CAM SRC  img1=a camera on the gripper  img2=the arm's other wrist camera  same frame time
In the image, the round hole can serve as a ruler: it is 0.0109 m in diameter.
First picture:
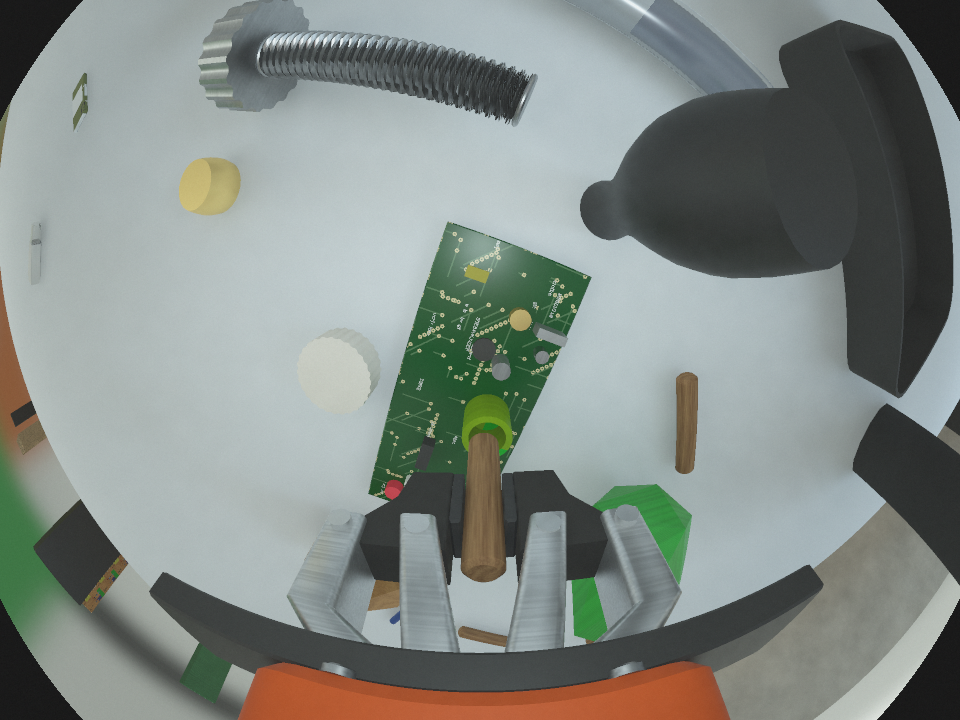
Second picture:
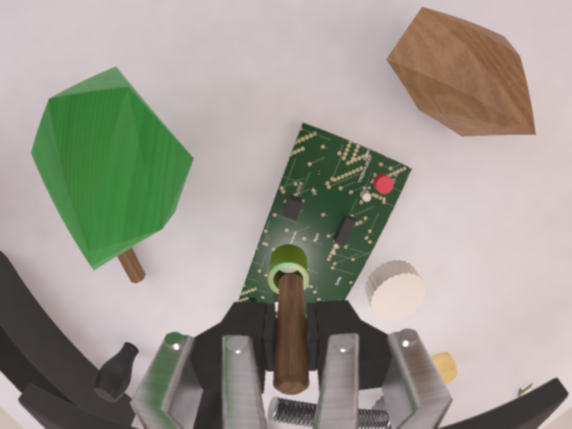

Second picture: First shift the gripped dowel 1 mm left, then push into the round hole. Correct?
Yes. It's already straight, so go ahead.
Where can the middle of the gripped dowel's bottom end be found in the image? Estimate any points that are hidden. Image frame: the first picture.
[483, 442]
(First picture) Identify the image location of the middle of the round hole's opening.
[487, 438]
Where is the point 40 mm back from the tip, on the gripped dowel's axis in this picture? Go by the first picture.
[483, 555]
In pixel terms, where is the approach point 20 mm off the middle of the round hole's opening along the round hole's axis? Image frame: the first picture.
[487, 483]
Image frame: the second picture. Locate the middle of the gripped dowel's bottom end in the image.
[291, 281]
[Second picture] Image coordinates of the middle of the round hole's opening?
[288, 280]
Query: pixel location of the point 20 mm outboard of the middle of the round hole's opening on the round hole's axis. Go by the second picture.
[287, 317]
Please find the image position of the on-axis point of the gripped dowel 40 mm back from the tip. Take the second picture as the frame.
[291, 373]
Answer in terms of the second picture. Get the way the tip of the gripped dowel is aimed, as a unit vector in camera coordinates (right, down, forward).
[0.01, -0.33, 0.94]
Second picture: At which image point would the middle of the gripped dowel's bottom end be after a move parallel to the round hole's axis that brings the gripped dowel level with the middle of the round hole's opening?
[291, 279]
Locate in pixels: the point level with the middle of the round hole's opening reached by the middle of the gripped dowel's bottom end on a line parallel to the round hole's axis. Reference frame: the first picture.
[483, 439]
